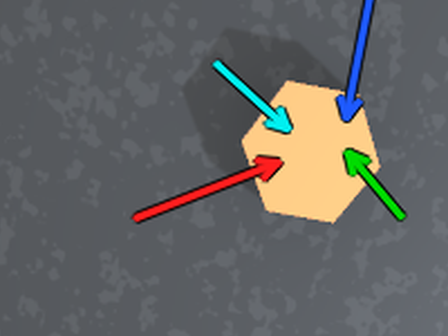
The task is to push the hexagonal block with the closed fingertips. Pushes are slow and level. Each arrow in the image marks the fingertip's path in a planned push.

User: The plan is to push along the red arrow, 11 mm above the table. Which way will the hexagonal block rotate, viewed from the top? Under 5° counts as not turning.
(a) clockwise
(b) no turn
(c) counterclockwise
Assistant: b
